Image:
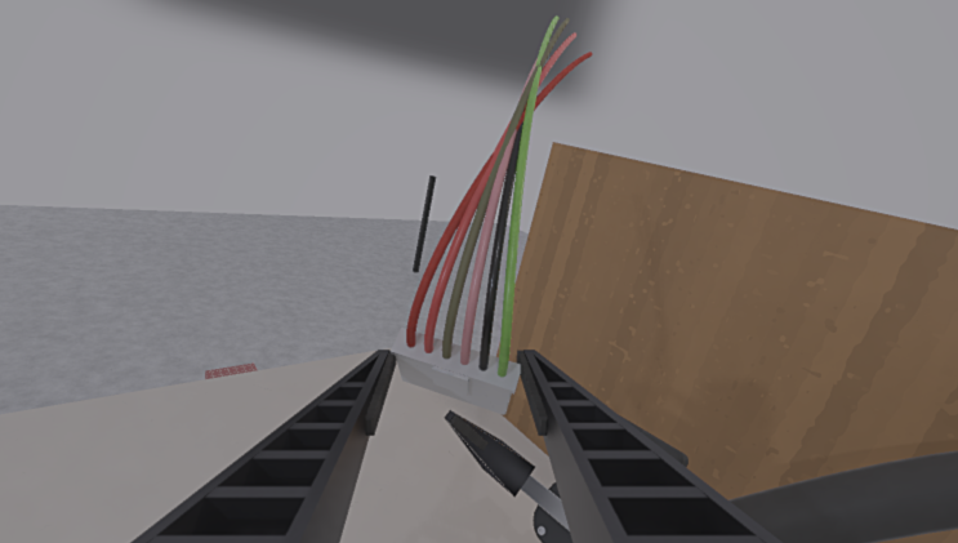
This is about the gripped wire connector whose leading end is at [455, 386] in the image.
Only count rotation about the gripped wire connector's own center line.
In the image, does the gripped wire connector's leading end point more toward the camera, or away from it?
Away
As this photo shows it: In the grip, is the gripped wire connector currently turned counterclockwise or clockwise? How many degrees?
Clockwise, 19°
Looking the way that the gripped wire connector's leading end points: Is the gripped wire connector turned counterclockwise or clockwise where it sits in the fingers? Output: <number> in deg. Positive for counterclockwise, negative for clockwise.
-19
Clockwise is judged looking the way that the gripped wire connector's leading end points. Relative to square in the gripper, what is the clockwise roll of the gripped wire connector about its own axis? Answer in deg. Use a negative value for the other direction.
19
